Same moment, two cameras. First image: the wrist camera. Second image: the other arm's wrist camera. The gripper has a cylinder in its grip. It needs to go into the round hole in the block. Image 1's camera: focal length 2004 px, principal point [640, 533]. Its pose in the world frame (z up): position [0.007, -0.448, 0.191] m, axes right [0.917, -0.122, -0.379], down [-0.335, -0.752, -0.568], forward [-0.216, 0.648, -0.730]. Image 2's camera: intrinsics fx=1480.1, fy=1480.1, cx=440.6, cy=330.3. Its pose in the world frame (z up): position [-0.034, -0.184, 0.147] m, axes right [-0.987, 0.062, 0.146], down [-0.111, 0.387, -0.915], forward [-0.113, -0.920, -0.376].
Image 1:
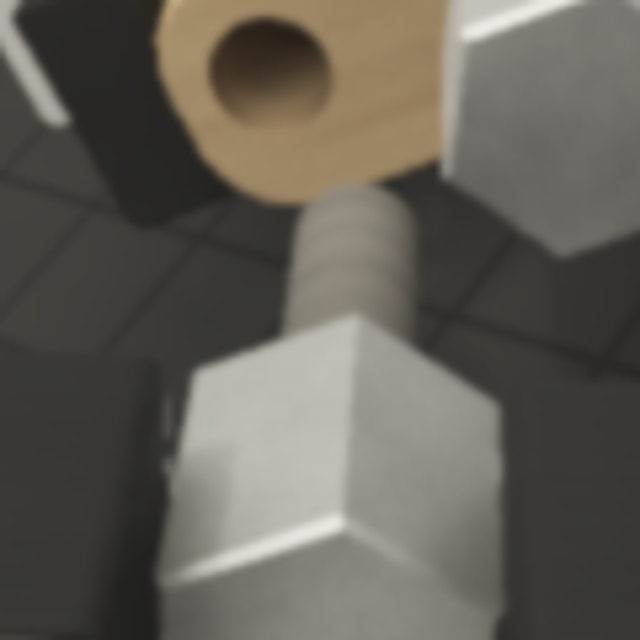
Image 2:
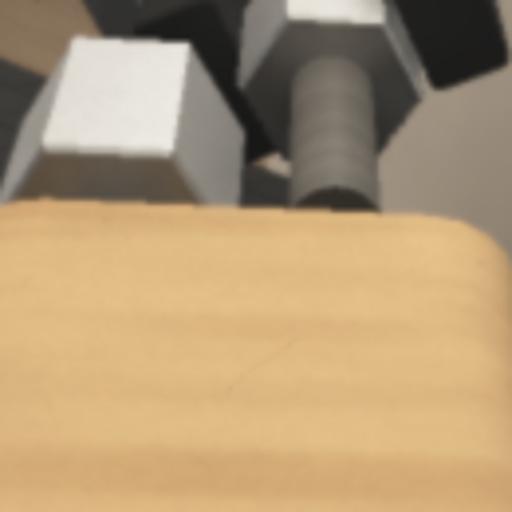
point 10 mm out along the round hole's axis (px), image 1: [262, 125]

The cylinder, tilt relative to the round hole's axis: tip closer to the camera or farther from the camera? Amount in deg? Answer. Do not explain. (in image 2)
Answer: 0 degrees
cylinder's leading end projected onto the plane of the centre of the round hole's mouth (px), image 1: [368, 111]
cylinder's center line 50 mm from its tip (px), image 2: [330, 22]
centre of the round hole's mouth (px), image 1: [270, 75]
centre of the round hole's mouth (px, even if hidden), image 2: [416, 314]

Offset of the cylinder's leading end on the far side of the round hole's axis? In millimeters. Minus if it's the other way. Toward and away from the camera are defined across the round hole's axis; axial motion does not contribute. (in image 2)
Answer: +5.3

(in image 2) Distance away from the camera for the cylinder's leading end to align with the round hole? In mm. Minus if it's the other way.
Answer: -5.3
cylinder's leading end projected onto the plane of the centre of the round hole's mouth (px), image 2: [338, 367]
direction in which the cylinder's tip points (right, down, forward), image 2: [0.07, 0.58, -0.81]
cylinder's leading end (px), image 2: [335, 226]
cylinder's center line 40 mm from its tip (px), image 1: [334, 547]

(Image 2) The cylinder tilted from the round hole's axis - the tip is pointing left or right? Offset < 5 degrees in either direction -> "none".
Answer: none

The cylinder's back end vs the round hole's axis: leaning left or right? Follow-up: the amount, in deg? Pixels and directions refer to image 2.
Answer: 0 degrees
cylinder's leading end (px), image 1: [358, 240]
